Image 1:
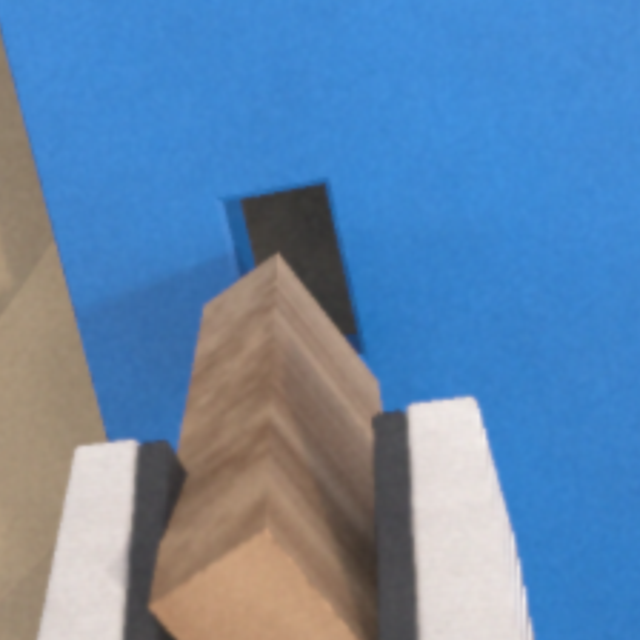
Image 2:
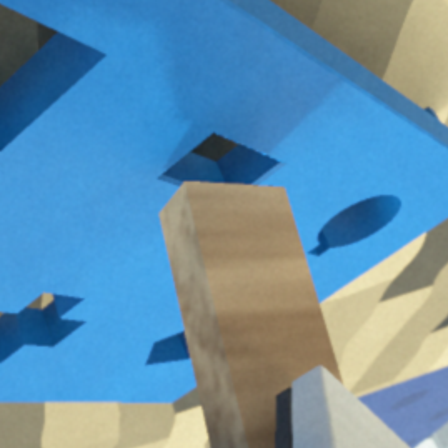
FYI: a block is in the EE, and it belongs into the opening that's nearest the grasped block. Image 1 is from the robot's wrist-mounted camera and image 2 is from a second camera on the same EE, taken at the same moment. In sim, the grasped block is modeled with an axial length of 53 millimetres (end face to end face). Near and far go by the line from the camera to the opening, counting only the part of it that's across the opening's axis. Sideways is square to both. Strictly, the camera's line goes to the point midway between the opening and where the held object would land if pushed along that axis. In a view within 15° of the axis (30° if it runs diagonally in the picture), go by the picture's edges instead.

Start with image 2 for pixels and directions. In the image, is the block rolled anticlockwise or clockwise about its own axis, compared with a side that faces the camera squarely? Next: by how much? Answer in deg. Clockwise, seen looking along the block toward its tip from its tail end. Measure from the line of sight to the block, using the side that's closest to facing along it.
34.0° clockwise
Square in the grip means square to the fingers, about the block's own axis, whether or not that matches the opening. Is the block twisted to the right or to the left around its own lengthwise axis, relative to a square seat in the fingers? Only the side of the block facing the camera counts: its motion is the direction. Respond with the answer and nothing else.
left
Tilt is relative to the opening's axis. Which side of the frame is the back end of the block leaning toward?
Left
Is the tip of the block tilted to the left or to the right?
The tip is tilted to the right.
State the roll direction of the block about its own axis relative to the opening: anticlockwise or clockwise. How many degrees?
24.2° anticlockwise
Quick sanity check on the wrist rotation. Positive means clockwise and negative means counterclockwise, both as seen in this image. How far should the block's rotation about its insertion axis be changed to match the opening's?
24.2°
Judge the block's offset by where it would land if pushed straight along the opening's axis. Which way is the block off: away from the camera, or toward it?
toward
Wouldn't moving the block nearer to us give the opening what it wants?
No
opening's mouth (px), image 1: (292, 280)
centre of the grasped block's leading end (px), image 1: (291, 343)
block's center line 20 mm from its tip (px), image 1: (290, 432)
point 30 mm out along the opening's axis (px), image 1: (231, 393)
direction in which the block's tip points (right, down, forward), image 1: [0.00, -0.30, 0.96]
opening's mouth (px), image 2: (224, 170)
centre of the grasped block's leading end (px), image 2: (222, 199)
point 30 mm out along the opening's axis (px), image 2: (313, 367)
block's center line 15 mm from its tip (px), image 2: (249, 305)
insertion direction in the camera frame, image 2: [-0.39, -0.81, 0.44]
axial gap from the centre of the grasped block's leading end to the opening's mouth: 0.6 cm
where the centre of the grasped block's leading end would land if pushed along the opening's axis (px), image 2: (206, 163)
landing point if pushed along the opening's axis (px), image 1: (301, 323)
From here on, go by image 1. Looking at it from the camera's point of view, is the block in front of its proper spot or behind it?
behind
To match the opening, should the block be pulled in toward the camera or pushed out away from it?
Pulled in
